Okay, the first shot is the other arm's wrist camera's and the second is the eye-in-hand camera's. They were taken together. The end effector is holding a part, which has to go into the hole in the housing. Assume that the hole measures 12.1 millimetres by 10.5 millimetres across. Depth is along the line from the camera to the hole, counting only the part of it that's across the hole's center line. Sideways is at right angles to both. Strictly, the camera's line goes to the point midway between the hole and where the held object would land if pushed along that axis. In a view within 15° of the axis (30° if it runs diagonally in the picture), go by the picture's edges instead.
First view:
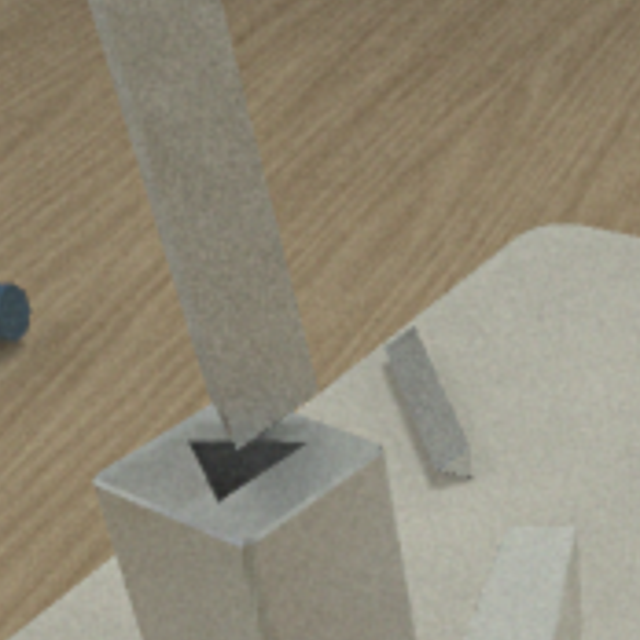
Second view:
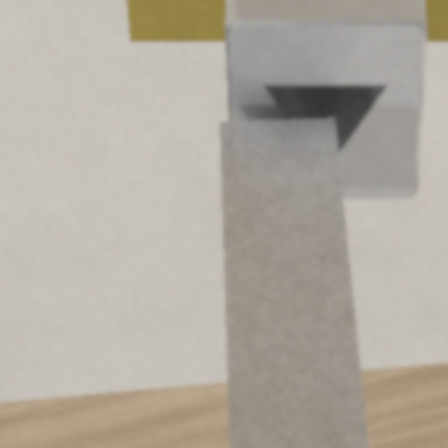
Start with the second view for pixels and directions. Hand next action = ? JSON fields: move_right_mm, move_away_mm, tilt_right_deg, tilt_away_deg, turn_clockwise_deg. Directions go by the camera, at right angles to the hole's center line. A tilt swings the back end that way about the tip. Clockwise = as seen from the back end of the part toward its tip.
{"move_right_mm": 4.7, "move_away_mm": -2.0, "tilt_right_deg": -3, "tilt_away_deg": 0, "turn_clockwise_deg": 0}
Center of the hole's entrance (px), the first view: (238,461)
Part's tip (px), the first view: (256,415)
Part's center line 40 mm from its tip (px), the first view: (143,19)
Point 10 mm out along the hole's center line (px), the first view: (217,372)
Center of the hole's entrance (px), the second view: (325,115)
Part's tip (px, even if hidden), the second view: (277,144)
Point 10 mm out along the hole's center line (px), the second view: (326,178)
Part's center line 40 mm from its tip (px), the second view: (296,432)
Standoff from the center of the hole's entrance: 2 mm
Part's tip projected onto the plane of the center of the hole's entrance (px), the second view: (277,132)
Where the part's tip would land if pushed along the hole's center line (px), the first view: (260,432)
